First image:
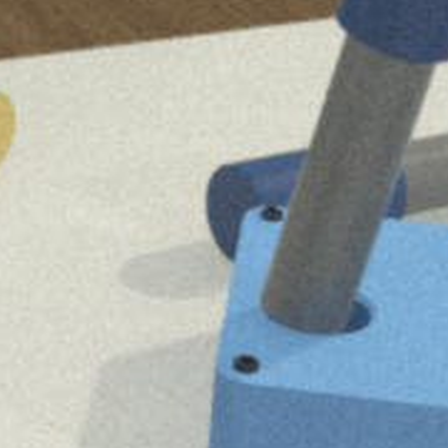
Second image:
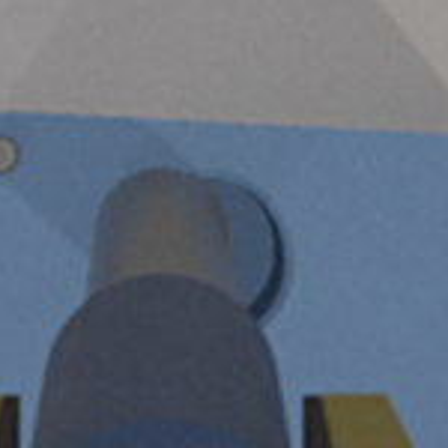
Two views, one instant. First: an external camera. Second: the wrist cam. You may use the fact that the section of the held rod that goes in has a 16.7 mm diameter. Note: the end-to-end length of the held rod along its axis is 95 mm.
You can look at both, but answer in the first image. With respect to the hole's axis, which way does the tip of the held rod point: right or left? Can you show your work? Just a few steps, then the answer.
Tip at (302, 310)
50 mm back along its center line: (385, 66)
If it were straight, that would be at (326, 54)
The difference has a component of 59.9 px right
At about 5.76 px/mm, that's 59.9 / 5.76 = 10.4 mm
Its back end leans asin(10.4 / 50) = 12° that way, so its tip points left
Answer: left
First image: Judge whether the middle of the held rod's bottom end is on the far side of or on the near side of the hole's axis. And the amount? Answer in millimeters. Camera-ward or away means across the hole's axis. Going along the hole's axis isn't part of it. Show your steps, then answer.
Tip at (302, 310), hole at (318, 307)
Gap along the axis ≈ 1.9 mm
Pushed straight in, it lands at (301, 319)
Its miss has a component of 14.3 px to the near side
Scale that way ≈ 2.48 px/mm
Offset = 14.3 / 2.48 = 5.8 mm
Answer: 5.8 mm to the near side
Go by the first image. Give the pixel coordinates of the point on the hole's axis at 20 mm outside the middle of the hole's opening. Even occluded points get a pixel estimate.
(327, 208)
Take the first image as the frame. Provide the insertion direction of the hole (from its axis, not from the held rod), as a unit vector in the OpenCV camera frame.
[-0.05, 0.94, 0.32]
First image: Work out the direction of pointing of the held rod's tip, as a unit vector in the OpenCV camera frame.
[-0.25, 0.90, 0.34]
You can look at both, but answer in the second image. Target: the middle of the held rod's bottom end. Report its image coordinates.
(161, 235)
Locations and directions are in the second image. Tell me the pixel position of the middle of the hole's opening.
(207, 259)
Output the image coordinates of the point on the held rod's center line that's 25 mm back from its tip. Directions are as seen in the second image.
(161, 294)
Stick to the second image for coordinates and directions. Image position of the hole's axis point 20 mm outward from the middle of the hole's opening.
(212, 269)
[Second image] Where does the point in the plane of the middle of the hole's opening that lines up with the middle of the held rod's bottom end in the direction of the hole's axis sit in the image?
(161, 234)
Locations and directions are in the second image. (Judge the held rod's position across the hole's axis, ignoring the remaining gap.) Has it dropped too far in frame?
No
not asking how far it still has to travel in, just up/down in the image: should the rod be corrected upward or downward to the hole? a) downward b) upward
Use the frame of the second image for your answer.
a
